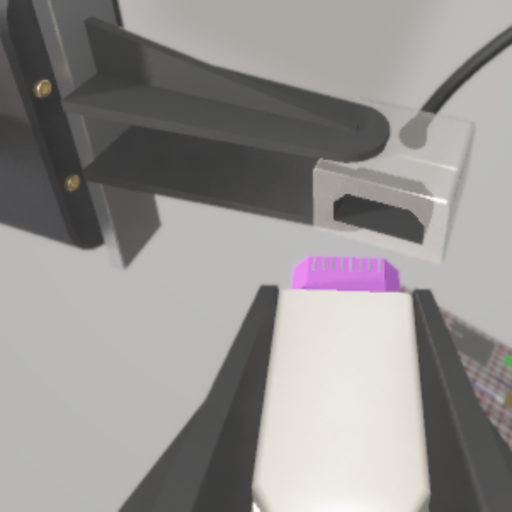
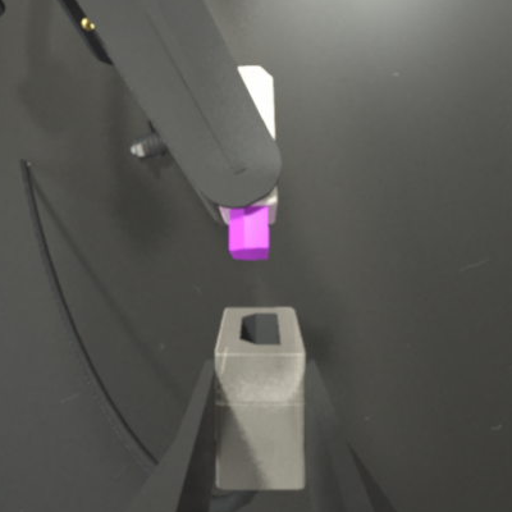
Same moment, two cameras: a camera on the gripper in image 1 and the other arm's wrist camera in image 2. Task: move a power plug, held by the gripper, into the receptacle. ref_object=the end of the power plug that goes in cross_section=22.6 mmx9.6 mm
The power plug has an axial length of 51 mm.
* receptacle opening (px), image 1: (377,217)
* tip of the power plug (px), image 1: (346,271)
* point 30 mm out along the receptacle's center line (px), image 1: (333,318)
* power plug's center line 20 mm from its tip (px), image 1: (344,356)
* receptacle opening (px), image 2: (259,327)
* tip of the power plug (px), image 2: (249,254)
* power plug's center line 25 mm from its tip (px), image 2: (247,165)
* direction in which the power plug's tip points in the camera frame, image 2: [0.02, 0.97, -0.26]
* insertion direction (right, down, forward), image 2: [0.01, 1.00, 0.07]
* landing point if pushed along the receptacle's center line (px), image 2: (250,328)
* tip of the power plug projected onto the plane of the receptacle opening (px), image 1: (374,208)

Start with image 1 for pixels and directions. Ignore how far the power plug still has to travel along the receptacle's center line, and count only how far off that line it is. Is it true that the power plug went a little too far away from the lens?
No

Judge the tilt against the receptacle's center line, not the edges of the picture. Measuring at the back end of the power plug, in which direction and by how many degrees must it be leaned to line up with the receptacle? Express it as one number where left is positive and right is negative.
+18°

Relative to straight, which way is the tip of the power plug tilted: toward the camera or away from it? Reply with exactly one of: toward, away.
away

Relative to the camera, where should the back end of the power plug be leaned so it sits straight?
Away from the camera

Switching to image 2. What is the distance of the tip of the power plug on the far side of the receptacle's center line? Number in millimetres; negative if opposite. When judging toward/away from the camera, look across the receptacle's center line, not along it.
-0.9
